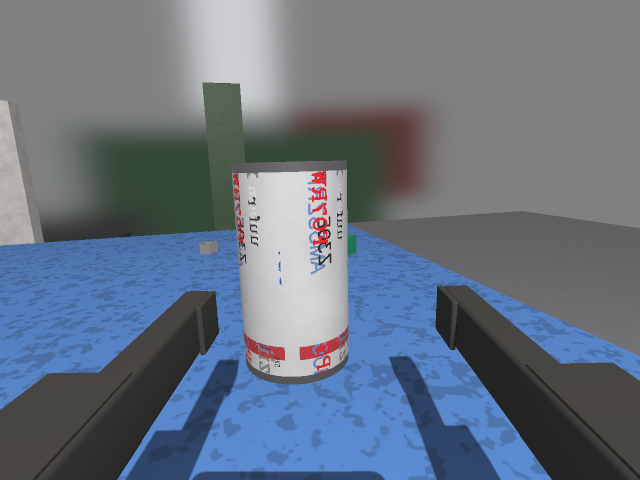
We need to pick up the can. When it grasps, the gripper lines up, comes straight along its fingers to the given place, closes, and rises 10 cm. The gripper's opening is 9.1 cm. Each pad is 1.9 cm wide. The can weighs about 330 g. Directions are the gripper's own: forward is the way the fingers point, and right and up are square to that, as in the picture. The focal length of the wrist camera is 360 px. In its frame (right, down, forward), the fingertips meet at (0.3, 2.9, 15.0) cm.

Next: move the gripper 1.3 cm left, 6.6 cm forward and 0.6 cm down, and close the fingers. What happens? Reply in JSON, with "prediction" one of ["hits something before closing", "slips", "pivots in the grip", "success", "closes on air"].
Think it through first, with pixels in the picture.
Open fingertips: (228, 277) and (380, 273)
Their height above the table: 5.5 cm
Way in: clear.
The fingers overlap it by 2.7 cm from their tips.
Width at the pads: 6.3 cm
Once gripped, the pads press on it about 10° from head-on.
Weight: about 330 g
Center of mass: (293, 263)
The pads can hold that.
Answer: {"prediction": "success"}
